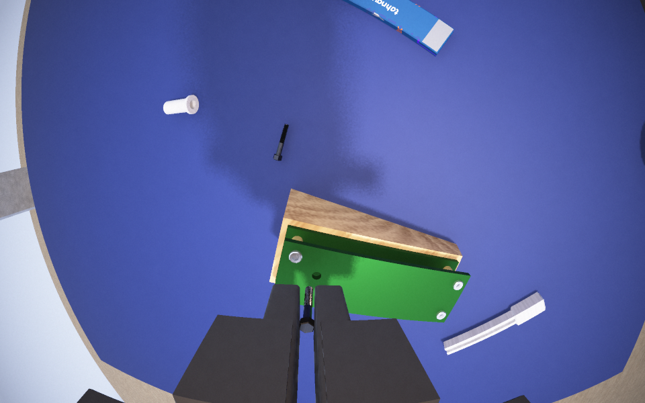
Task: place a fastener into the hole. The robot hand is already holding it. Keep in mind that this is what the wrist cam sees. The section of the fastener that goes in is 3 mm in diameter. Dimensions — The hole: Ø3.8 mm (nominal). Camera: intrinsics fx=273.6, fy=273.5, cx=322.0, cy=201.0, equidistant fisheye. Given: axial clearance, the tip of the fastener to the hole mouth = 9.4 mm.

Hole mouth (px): (316, 275)
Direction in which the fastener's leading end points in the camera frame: [0.00, -0.31, 0.95]
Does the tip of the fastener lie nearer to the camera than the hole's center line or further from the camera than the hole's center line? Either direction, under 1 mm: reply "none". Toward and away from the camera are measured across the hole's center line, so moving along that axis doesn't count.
none
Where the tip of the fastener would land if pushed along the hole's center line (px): (309, 275)
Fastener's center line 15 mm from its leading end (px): (307, 315)
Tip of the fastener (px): (309, 289)
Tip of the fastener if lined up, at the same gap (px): (317, 289)
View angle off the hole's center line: 34 degrees
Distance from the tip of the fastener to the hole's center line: 3.0 mm
